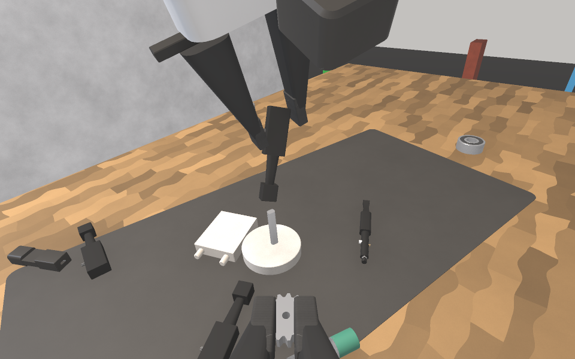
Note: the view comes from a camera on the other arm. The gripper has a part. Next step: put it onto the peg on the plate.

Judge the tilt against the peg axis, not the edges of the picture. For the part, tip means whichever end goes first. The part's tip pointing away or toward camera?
toward

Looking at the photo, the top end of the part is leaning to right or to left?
right

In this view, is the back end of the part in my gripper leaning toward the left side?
No

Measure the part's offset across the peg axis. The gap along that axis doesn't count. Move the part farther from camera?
Yes

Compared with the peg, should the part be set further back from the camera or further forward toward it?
Further back

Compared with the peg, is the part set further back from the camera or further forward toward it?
Further forward

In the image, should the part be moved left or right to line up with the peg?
Right
